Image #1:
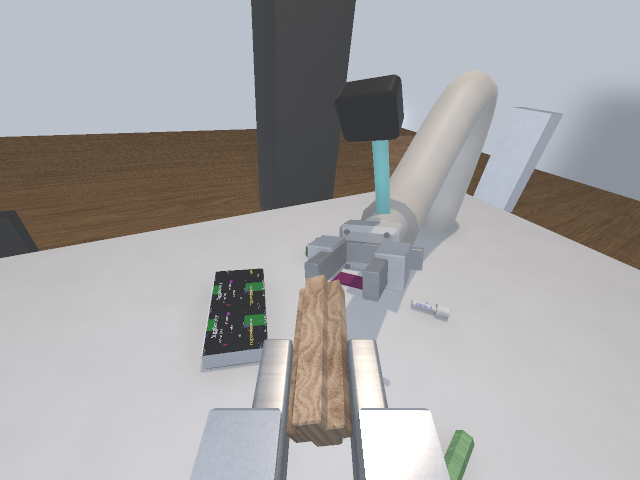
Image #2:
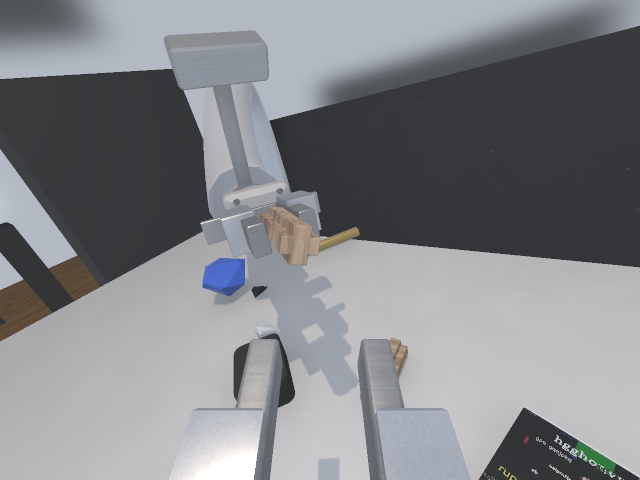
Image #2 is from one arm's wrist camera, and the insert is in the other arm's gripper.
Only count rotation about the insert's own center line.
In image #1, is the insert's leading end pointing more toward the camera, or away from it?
Away

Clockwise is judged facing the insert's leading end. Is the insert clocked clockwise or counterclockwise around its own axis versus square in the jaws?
Clockwise

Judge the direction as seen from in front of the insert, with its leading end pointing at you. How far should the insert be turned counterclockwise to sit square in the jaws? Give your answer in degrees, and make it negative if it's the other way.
20.8

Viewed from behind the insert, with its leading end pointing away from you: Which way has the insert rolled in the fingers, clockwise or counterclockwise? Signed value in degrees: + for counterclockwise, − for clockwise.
20.8

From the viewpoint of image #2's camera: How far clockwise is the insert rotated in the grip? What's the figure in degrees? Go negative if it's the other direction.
20.8
